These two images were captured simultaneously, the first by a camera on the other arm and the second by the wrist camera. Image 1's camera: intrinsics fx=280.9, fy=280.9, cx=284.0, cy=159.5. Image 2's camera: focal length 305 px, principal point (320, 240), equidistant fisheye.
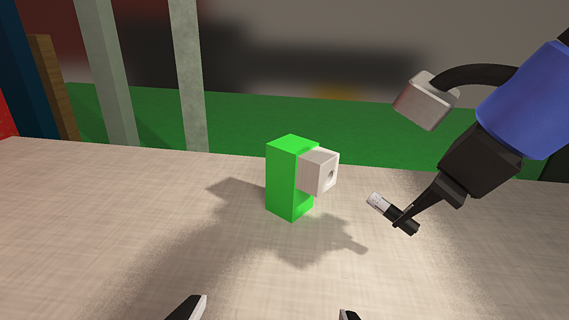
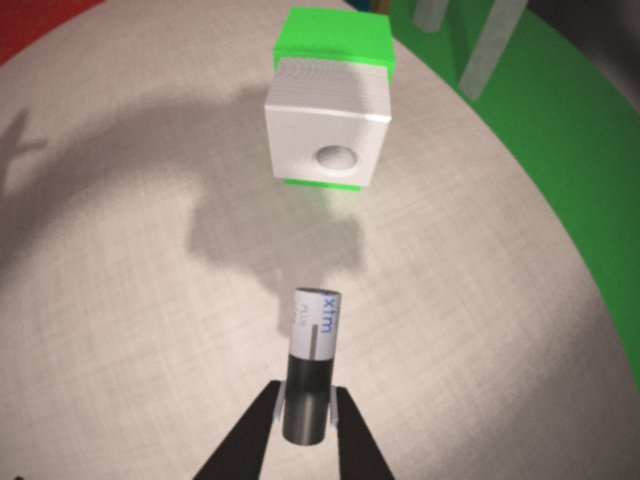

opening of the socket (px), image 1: (330, 177)
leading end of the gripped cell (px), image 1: (370, 196)
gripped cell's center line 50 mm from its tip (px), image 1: (415, 230)
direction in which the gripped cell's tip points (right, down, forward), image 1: [-0.72, -0.58, 0.37]
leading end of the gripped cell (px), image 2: (318, 290)
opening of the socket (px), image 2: (336, 162)
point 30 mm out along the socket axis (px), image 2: (329, 238)
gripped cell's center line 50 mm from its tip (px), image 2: (303, 435)
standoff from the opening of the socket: 46.0 mm
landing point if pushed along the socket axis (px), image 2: (330, 165)
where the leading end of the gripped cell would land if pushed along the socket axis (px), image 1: (329, 180)
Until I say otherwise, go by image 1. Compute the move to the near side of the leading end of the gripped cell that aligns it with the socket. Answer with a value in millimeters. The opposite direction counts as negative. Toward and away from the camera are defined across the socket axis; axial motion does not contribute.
-0.4
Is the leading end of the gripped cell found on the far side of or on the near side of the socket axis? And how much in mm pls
near side, 0.4 mm
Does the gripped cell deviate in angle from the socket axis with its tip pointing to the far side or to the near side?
near side
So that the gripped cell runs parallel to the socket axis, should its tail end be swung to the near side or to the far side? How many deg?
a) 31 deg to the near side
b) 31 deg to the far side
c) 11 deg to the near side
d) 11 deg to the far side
c
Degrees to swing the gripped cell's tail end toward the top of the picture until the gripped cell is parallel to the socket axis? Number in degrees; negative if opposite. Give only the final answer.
16
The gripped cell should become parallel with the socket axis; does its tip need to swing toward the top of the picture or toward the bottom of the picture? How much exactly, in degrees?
down, 16 deg
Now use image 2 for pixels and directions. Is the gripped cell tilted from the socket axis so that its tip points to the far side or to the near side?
near side
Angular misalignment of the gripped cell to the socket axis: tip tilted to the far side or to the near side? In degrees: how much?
near side, 19 deg
